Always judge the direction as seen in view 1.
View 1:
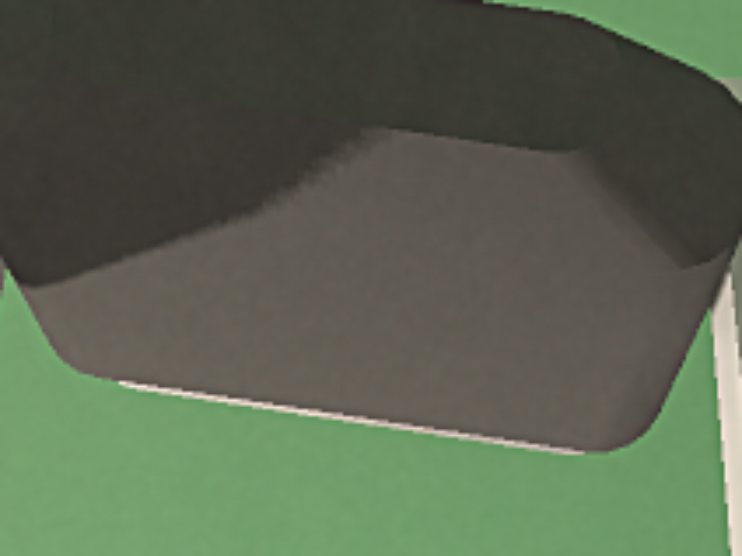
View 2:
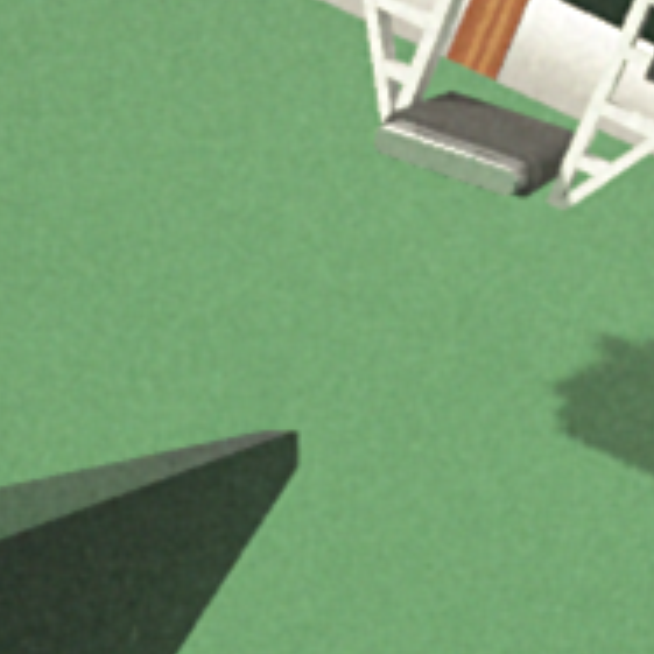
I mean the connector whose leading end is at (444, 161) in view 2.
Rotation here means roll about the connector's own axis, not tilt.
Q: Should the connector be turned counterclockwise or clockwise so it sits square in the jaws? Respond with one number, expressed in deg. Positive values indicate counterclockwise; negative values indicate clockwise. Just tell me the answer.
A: 8
